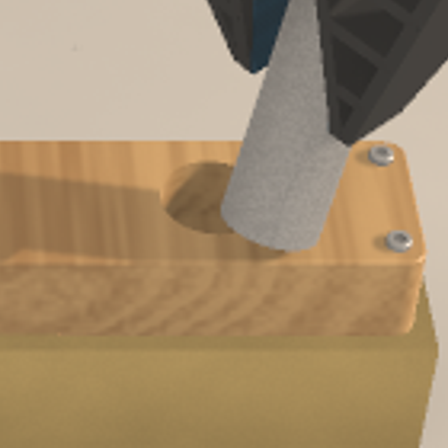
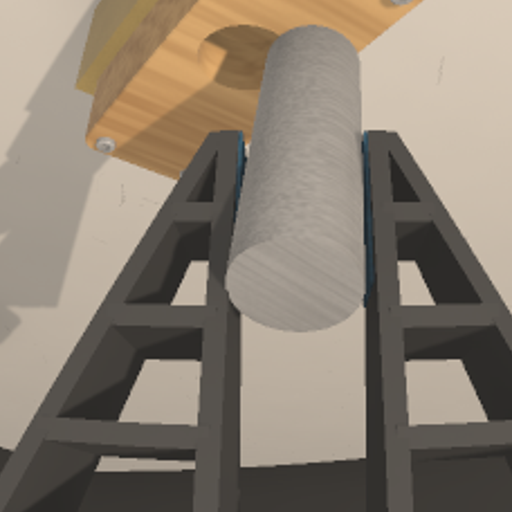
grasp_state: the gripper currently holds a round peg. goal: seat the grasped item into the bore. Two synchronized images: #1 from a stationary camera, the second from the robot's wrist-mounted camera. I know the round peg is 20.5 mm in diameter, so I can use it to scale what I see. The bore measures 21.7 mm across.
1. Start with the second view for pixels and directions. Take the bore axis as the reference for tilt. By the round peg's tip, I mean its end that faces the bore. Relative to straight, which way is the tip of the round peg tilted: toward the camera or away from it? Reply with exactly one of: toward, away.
away
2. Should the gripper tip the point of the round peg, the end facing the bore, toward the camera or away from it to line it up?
Toward the camera
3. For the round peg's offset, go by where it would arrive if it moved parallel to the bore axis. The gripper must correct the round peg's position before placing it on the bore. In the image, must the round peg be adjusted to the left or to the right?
To the left
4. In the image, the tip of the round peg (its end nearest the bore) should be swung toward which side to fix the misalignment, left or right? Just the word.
left
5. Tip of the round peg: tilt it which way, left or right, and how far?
4° to the left
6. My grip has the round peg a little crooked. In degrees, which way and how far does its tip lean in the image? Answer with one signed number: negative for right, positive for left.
-4°
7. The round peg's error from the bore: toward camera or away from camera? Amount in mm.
Toward camera, 2 mm.
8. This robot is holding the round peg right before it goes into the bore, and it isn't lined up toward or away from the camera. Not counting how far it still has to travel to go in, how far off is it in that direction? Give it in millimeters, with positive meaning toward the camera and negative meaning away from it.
+2 mm
